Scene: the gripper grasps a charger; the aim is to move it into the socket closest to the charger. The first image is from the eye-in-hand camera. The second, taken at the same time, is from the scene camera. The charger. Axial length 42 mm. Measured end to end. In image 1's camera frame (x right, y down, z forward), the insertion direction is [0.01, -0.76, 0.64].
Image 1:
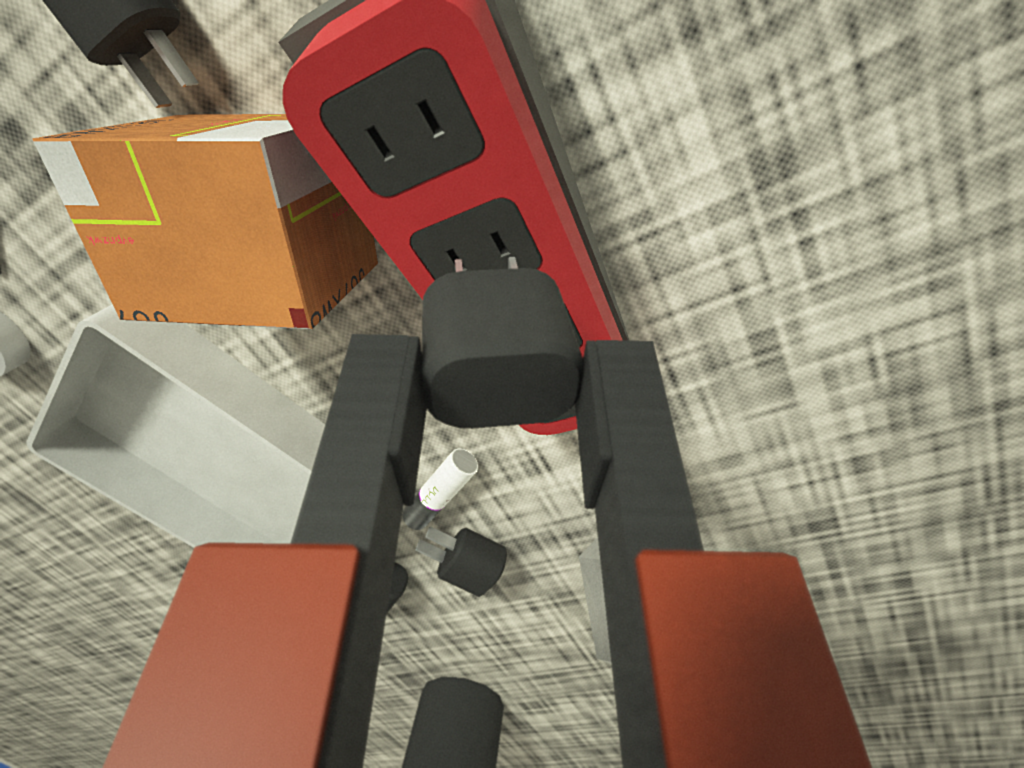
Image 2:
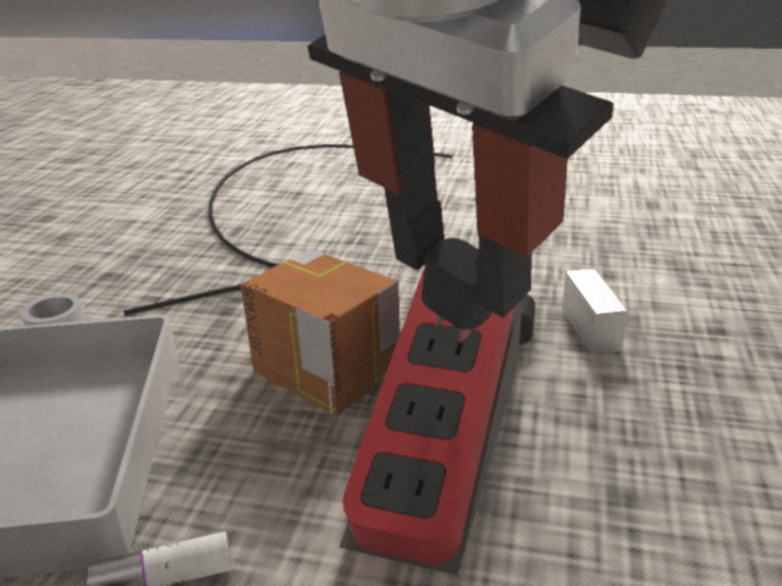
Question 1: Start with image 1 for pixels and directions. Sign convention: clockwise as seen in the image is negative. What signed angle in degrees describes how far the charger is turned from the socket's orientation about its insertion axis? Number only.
-26

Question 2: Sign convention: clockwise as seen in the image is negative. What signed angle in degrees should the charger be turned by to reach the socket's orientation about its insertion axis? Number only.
26

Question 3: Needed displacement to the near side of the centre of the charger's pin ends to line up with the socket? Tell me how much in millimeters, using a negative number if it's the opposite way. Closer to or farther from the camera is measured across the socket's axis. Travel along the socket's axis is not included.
-3.3

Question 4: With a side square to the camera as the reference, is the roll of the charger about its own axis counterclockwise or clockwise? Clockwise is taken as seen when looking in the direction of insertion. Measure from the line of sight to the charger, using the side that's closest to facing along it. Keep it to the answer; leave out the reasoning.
Clockwise

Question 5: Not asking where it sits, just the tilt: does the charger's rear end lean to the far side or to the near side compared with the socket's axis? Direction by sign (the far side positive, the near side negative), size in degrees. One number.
-7

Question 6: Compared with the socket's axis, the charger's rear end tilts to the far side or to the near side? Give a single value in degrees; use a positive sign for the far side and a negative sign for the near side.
-7

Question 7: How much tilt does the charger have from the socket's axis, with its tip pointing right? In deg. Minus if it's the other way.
-7

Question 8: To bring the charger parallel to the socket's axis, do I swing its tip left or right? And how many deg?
7 deg right
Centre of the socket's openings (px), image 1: [477, 252]
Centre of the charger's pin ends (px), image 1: [485, 269]
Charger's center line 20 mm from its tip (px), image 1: [493, 319]
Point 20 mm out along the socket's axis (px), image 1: [472, 304]
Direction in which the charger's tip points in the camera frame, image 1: [-0.12, -0.69, 0.72]
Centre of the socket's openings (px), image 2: [444, 346]
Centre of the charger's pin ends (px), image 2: [452, 329]
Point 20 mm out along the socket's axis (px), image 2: [441, 317]
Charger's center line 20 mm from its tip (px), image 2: [457, 298]
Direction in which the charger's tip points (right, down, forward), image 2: [-0.05, 0.68, 0.74]
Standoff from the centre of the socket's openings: 10.6 mm
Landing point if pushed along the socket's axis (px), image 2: [453, 345]
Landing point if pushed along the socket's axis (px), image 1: [486, 242]

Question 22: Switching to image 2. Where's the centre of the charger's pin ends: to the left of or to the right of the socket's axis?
Right

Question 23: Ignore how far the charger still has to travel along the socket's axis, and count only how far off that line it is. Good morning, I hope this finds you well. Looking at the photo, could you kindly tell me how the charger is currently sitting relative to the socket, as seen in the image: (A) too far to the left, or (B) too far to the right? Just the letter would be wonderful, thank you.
B
